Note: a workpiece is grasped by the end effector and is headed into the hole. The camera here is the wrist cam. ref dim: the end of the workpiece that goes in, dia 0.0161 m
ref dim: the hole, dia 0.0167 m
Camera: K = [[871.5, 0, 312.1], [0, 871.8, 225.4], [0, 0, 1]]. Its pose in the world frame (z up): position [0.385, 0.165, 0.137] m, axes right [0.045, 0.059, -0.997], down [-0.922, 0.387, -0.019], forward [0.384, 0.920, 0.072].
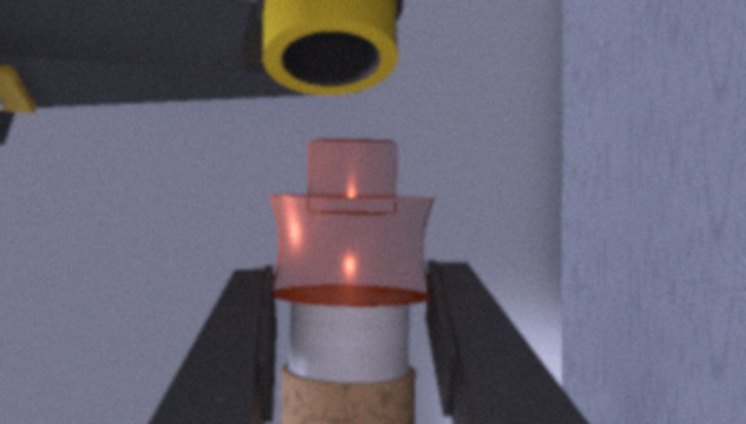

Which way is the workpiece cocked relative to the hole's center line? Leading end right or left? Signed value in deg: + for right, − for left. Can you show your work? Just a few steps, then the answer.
Leading end at (353, 140)
50 mm back along its center line: (348, 413)
If it were straight, that would be at (359, 419)
The difference has a component of 10.4 px left
At about 5.85 px/mm, that's 10.4 / 5.85 = 1.8 mm
Its rear end leans asin(1.8 / 50) = 2° that way, so its leading end points right
Answer: +2
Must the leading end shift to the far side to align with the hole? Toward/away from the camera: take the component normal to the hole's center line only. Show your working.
Leading end at (353, 140), hole at (330, 60)
Gap along the axis ≈ 13.9 mm
Pushed straight in, it lands at (351, 75)
Its miss has a component of 15.4 px to the far side
Scale that way ≈ 3.01 px/mm
Offset = 15.4 / 3.01 = 5.1 mm
Answer: No
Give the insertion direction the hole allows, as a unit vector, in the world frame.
[1.00, 0.00, 0.05]
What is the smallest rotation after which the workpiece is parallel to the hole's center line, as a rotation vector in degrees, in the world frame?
[-1, -3, 26]
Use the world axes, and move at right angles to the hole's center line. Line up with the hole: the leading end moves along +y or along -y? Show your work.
Move right ≈ -3.8 mm, along [0.05, 0.02, -1.00]
Move to the far side ≈ -5.1 mm, along [0.00, 1.00, 0.02]
y: -3.8 × 0.02 + -5.1 × 1.0 = -5.2 mm
Answer: -y
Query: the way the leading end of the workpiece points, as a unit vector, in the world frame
[0.90, -0.44, 0.00]
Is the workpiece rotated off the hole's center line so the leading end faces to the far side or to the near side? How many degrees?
26° to the near side
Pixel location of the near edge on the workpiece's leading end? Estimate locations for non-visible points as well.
(352, 138)
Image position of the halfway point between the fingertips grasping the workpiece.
(350, 292)
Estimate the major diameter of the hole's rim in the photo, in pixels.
91
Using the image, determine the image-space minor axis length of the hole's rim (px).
51
